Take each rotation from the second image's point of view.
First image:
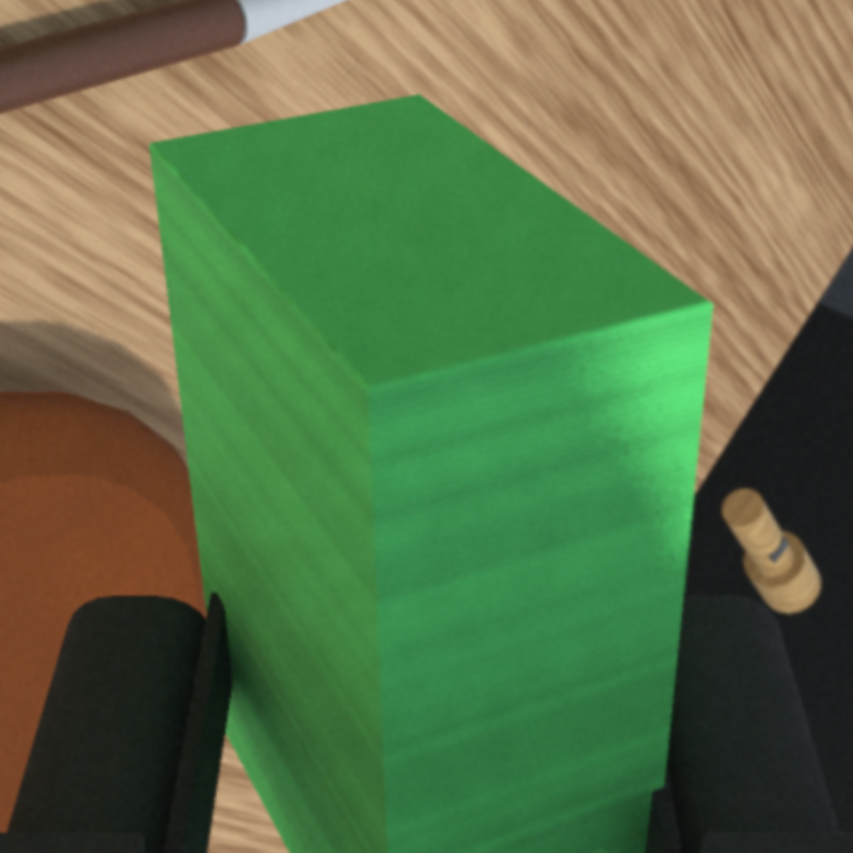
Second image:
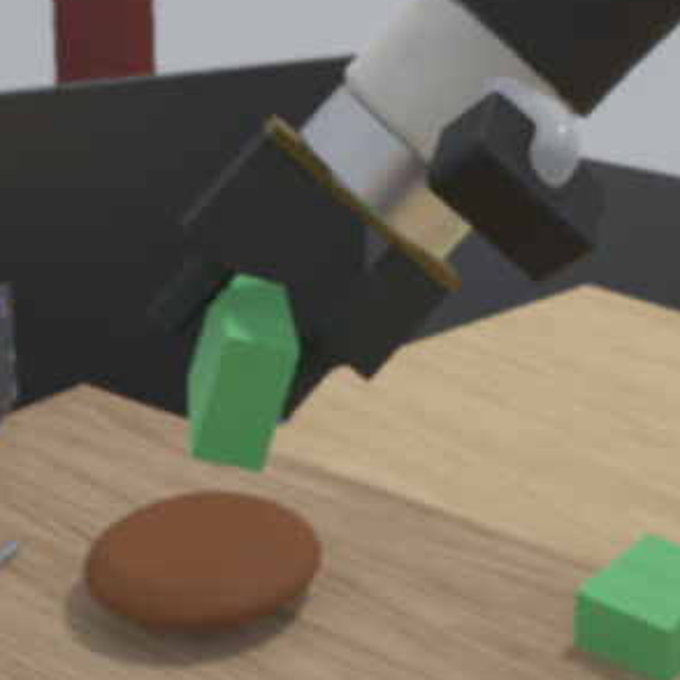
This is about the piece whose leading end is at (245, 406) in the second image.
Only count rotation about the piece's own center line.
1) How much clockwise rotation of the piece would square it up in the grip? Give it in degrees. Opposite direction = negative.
25.5
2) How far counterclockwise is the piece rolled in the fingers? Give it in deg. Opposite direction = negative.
25.5
